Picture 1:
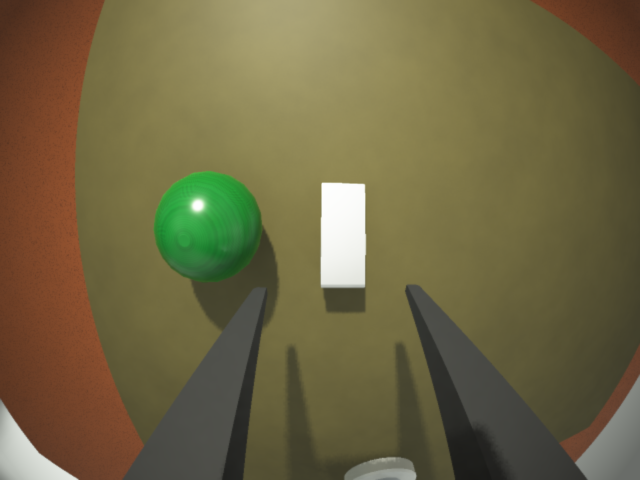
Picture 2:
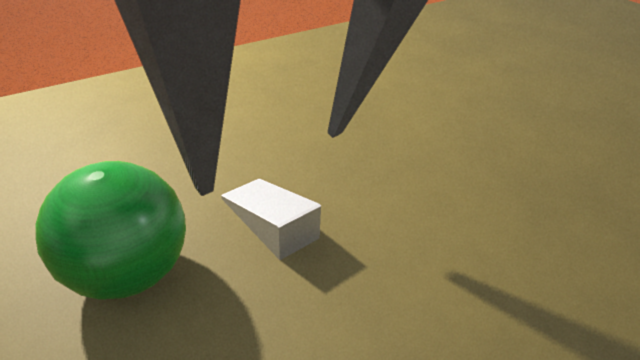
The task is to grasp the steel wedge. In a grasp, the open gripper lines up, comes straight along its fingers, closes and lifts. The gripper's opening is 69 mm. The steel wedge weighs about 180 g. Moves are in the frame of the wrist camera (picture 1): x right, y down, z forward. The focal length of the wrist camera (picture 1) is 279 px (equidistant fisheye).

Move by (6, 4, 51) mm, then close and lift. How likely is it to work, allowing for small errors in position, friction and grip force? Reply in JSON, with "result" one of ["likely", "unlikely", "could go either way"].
{"result": "unlikely"}

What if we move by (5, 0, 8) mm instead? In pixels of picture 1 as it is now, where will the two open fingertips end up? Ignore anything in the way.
(278, 288) and (409, 285)

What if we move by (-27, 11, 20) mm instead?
(229, 302) and (349, 303)
